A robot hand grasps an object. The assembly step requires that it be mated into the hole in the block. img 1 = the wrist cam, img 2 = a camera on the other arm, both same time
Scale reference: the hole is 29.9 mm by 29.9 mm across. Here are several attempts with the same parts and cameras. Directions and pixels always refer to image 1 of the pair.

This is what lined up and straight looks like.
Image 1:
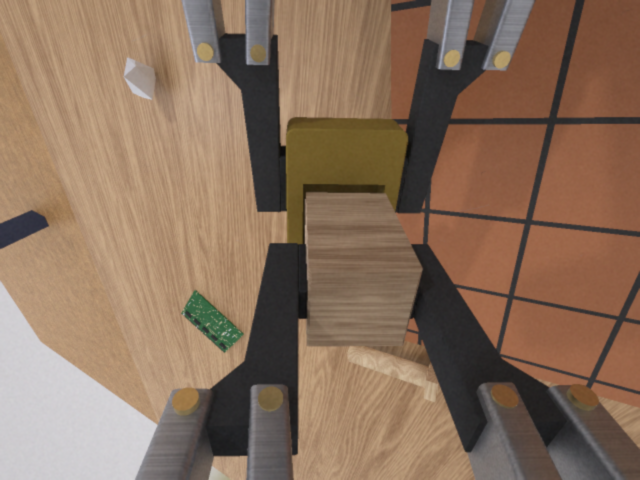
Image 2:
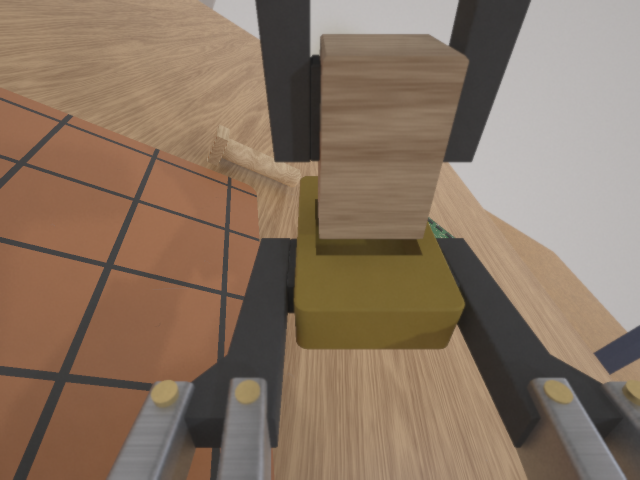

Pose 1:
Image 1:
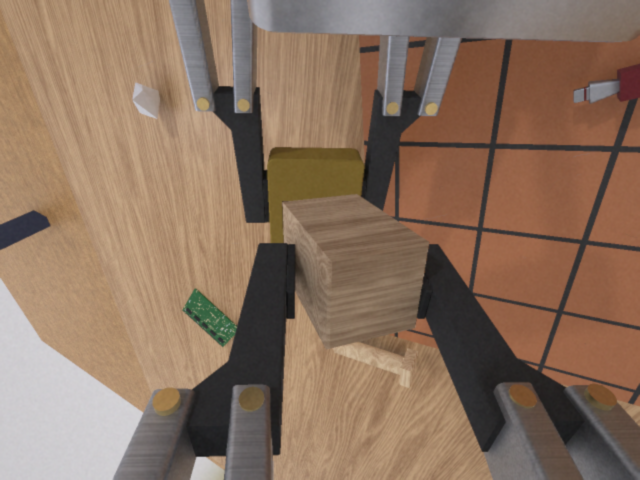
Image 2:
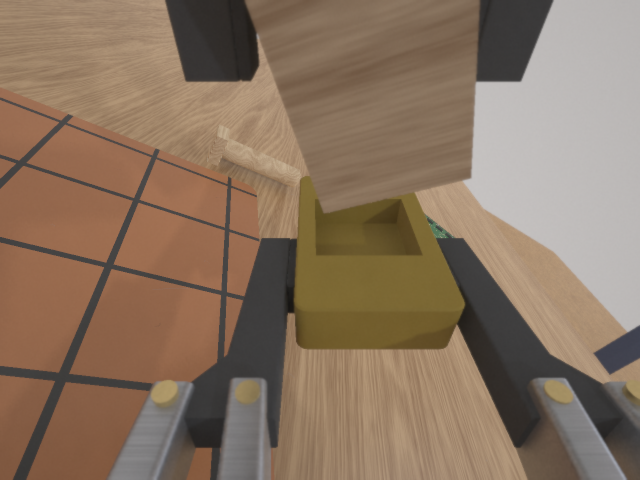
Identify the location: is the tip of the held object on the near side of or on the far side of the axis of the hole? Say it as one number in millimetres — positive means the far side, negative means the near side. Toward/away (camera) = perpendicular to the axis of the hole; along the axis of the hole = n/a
-16.4
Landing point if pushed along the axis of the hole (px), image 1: [316, 198]

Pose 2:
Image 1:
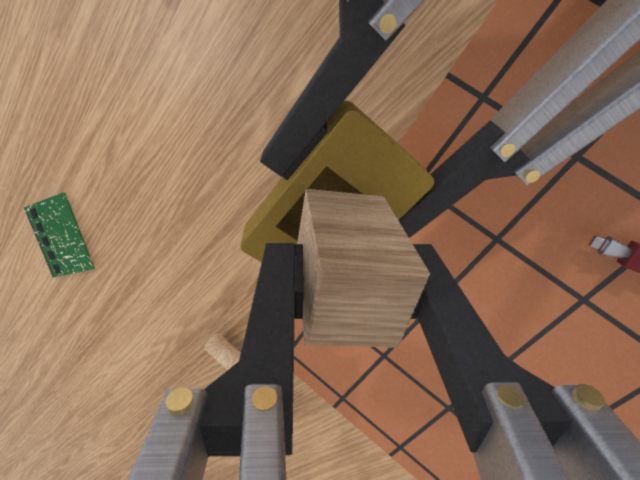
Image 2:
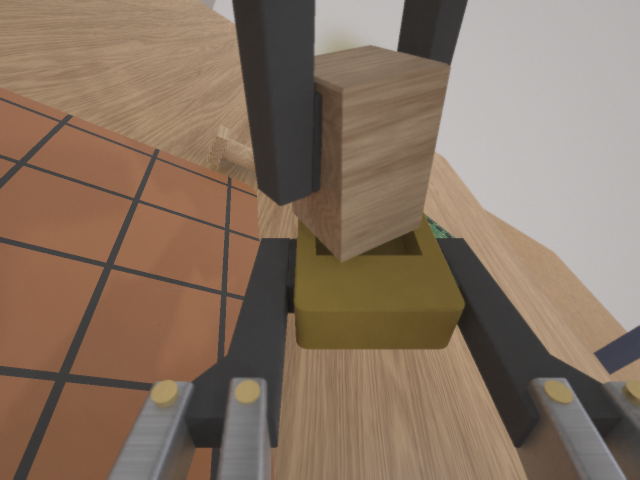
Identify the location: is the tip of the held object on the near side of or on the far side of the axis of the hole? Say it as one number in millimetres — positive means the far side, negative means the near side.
2.4
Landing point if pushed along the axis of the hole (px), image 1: [337, 224]

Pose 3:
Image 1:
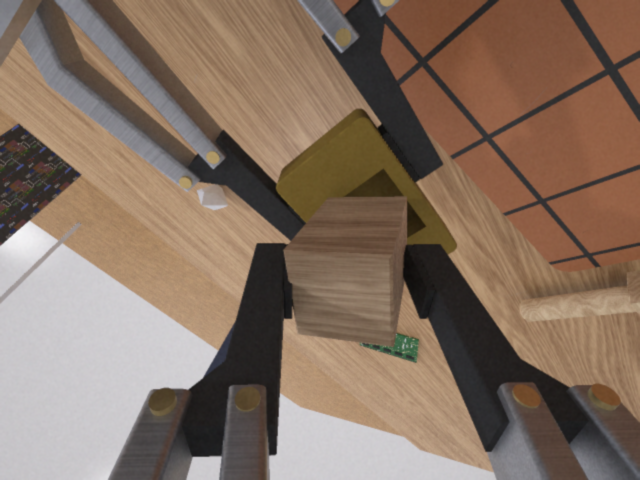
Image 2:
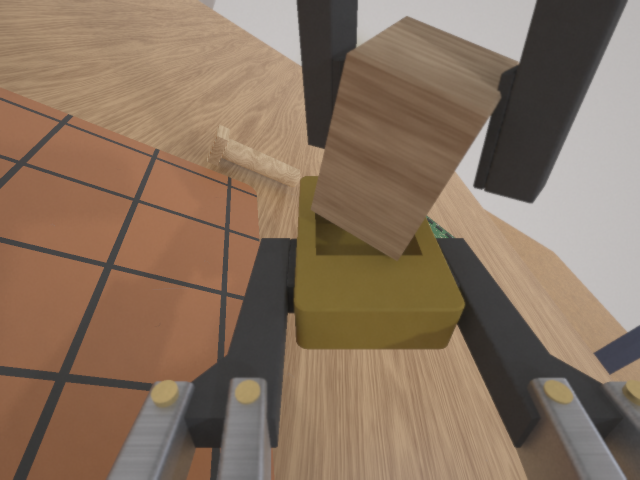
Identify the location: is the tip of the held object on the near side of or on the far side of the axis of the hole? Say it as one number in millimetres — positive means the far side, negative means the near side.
1.2
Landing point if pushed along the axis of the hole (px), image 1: [366, 224]

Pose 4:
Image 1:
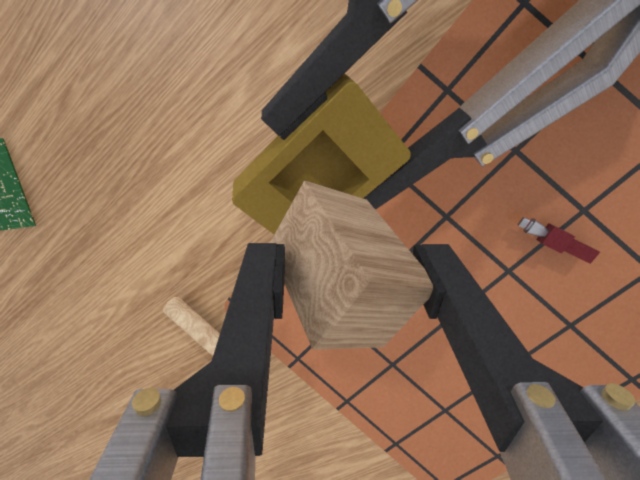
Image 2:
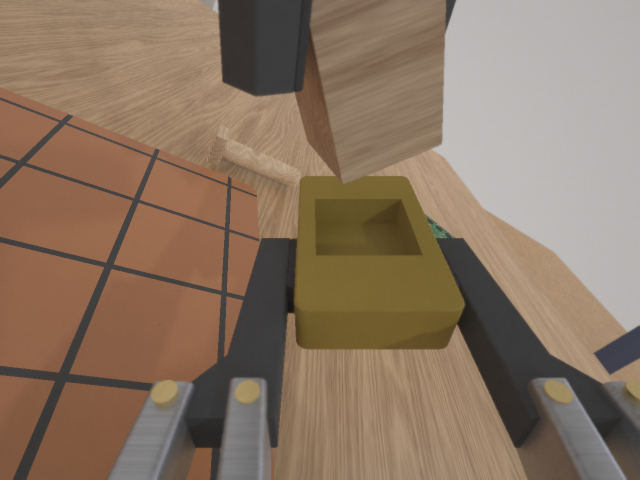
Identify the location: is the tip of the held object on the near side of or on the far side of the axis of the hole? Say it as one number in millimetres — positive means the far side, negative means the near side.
2.6
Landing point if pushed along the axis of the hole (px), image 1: [308, 191]
